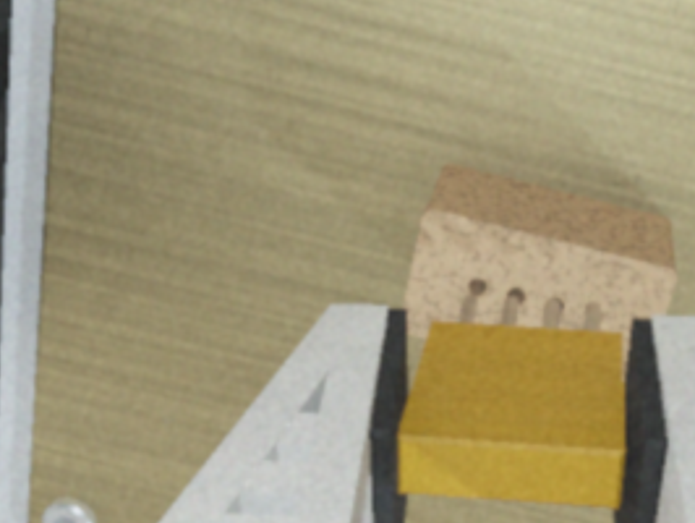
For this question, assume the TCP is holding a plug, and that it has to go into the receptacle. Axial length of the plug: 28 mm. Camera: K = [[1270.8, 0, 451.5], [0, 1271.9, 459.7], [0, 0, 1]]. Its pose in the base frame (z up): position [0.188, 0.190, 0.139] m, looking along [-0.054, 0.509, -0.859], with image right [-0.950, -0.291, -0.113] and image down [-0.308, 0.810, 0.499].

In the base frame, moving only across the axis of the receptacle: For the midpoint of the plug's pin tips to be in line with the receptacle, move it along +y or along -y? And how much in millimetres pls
+y, 1 mm
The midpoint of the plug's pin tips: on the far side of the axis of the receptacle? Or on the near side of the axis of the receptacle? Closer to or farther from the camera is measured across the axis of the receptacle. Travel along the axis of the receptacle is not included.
Near side
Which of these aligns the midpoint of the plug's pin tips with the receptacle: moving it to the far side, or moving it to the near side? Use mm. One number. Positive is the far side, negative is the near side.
1
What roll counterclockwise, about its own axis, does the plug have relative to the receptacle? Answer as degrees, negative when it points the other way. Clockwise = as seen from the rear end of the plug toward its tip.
11
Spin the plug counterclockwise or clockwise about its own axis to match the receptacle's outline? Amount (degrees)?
Clockwise, 11°
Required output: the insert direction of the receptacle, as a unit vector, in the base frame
[0.00, 0.00, -1.00]
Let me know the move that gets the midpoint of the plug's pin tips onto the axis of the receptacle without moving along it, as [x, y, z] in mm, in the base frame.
[-0.5, 1.0, 0.0]
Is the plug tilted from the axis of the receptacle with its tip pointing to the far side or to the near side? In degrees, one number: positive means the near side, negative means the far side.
0
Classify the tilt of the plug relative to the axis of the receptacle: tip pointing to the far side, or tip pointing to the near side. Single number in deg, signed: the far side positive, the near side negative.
0
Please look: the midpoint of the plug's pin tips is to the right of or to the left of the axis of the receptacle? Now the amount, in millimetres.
0 mm
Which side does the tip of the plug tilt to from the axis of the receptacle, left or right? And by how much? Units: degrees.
0°
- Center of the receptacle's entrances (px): (535, 302)
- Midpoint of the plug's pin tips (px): (531, 304)
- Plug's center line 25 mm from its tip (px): (512, 448)
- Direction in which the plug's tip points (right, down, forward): [0.11, -0.50, 0.86]
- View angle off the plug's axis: 23°
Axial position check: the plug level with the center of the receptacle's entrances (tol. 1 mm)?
No
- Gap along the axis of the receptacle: 3 mm
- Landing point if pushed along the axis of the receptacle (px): (533, 290)
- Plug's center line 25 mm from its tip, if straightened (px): (510, 448)
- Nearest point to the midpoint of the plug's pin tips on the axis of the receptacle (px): (532, 316)
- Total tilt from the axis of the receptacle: 0°
